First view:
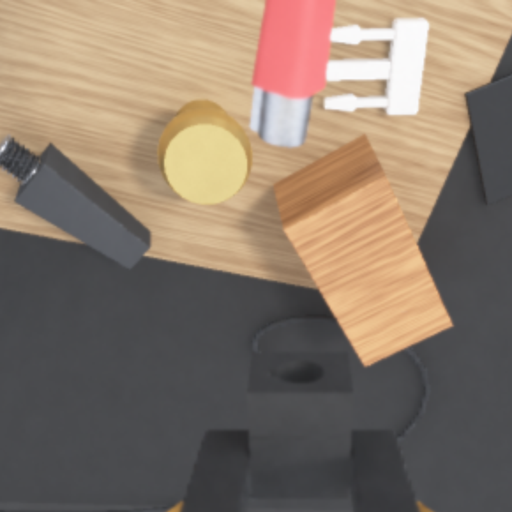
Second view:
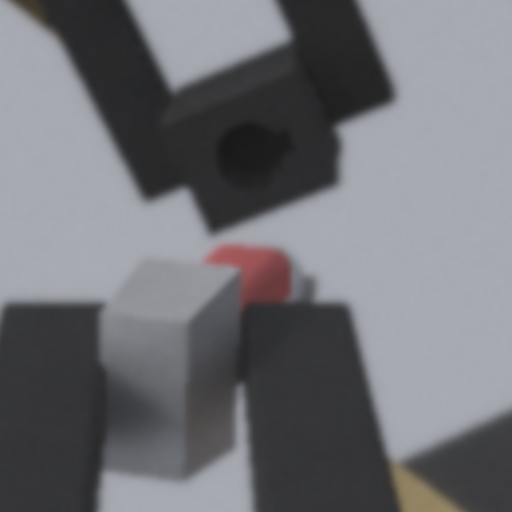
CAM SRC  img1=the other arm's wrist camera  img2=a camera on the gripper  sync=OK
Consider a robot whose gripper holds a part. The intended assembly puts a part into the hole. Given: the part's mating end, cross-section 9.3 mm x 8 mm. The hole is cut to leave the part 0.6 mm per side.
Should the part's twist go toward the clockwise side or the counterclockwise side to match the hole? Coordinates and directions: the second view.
counterclockwise

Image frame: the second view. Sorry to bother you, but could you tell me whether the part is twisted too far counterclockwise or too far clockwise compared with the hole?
Clockwise

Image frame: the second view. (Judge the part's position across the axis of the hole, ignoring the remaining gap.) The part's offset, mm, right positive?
4.8 mm

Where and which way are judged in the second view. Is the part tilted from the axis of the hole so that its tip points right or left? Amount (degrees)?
Right, 13°

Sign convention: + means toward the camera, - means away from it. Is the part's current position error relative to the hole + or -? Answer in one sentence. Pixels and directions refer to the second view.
The error is -.

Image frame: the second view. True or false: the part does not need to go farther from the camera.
True

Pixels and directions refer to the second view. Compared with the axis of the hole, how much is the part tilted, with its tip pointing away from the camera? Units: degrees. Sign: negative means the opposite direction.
3

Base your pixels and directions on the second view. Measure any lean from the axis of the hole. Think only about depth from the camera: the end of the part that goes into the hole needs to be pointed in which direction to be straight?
Toward the camera
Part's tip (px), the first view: x=281, y=137
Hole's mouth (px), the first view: x=300, y=371
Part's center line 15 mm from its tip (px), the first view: x=296, y=36
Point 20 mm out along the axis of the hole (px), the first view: x=300, y=268
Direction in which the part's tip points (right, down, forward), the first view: [-0.16, 0.74, 0.65]
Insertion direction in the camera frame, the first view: [0.00, 0.85, 0.53]
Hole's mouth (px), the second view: x=250, y=156
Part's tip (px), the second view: x=269, y=280
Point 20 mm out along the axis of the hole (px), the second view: x=240, y=201
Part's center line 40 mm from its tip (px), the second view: x=144, y=396
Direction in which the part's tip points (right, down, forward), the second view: [0.28, -0.24, 0.93]
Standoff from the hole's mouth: 40.7 mm
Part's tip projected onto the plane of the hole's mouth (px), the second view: x=283, y=175
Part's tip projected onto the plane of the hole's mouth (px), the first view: x=284, y=362
